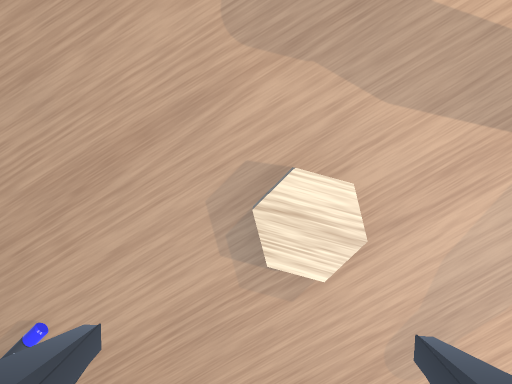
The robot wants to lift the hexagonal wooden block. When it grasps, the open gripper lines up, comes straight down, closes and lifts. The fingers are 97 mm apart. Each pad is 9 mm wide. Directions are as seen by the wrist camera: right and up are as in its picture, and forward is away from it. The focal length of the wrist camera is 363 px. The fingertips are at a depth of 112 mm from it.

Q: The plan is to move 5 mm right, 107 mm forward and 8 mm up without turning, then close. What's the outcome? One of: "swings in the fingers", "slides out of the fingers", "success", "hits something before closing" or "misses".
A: hits something before closing

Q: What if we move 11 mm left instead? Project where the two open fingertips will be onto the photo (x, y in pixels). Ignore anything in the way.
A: (64, 336) and (377, 347)

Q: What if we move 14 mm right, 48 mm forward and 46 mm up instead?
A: (178, 190) and (398, 196)
